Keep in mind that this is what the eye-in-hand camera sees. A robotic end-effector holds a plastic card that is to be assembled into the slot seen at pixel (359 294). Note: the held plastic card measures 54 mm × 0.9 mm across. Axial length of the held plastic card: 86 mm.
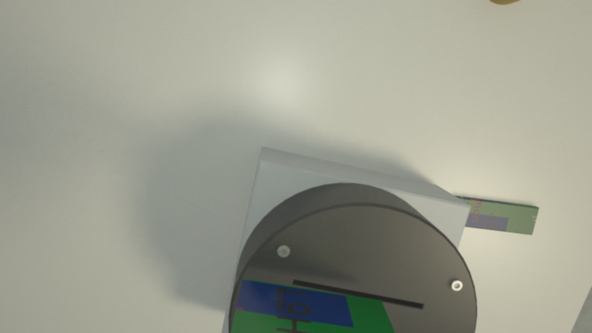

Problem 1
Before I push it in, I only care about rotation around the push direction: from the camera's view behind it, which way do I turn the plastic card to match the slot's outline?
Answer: Clockwise
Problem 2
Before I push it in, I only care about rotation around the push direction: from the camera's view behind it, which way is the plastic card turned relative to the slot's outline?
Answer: Counterclockwise
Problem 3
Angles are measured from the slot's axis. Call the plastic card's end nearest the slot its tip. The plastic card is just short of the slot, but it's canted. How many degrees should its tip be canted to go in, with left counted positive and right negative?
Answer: +2°
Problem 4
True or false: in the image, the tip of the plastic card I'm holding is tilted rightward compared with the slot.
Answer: True
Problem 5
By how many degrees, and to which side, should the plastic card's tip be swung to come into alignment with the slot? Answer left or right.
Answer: 2 degrees, left
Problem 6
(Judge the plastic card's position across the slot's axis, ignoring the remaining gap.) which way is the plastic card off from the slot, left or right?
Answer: left
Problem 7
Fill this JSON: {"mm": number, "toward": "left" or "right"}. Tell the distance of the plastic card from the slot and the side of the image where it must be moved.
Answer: {"mm": 17.0, "toward": "right"}
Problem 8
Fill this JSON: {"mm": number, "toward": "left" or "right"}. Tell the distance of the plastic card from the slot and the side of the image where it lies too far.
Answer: {"mm": 17.0, "toward": "left"}
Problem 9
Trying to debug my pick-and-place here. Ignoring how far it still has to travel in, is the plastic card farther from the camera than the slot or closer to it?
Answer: Closer
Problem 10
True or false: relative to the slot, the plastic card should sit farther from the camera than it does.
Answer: True
